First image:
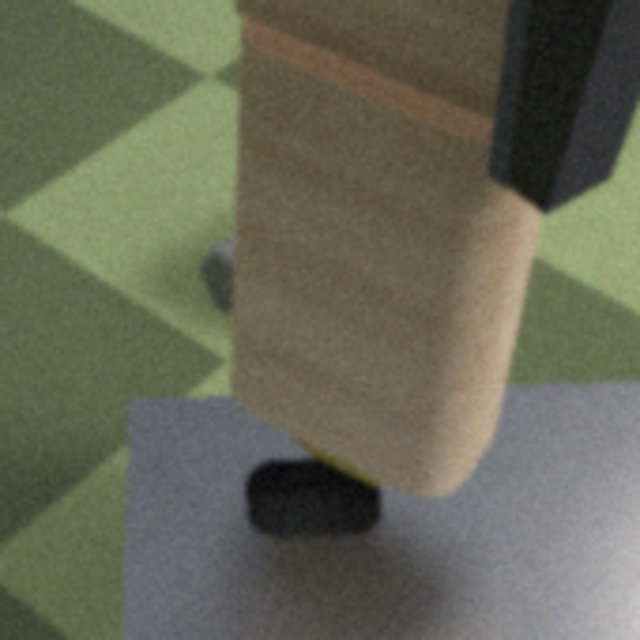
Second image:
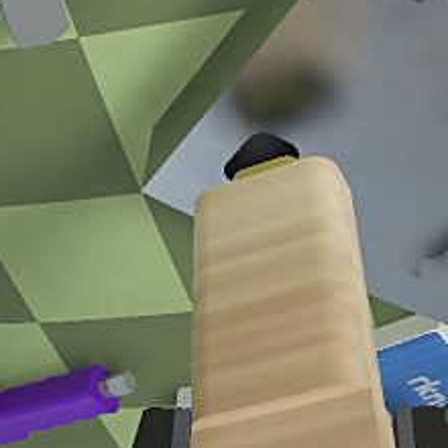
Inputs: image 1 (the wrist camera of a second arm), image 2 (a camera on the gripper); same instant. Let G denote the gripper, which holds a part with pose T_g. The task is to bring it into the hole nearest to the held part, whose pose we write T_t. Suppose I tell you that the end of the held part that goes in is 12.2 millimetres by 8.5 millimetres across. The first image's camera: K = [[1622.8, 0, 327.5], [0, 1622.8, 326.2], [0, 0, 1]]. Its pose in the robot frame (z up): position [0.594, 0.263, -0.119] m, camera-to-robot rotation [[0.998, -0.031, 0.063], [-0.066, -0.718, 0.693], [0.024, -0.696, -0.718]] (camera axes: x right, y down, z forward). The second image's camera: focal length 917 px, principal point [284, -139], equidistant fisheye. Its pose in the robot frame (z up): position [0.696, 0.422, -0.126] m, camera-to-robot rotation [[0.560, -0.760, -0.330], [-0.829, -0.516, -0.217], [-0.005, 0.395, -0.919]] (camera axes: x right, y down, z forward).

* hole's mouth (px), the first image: [313, 496]
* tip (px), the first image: [357, 438]
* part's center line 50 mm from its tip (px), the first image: [407, 30]
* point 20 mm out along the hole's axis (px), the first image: [317, 361]
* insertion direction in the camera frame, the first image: [-0.02, 0.70, 0.72]
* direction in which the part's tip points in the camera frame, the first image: [-0.06, 0.66, 0.75]
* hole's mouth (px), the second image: [261, 163]
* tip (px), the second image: [271, 179]
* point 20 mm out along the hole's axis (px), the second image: [257, 245]
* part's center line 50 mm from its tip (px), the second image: [289, 434]
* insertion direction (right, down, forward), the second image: [0.00, -0.39, 0.92]
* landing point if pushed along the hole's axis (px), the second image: [271, 147]
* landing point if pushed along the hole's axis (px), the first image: [354, 491]
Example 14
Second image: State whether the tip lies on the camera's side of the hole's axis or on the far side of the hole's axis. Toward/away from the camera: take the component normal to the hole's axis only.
camera's side
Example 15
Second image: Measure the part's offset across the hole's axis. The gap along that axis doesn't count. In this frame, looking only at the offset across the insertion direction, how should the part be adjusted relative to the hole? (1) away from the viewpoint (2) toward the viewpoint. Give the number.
1
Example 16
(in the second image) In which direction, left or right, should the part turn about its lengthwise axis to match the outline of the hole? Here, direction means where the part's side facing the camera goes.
left
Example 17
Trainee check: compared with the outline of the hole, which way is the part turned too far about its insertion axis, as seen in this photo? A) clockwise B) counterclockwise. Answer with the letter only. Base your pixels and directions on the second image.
A
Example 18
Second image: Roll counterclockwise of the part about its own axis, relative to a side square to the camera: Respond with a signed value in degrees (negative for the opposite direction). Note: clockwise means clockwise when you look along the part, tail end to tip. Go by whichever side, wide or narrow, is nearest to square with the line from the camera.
20
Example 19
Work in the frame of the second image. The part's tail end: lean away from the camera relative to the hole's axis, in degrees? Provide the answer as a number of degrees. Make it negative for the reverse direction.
0
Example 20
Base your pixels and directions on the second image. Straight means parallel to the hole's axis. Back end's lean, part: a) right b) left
a
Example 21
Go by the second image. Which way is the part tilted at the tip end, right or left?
Left
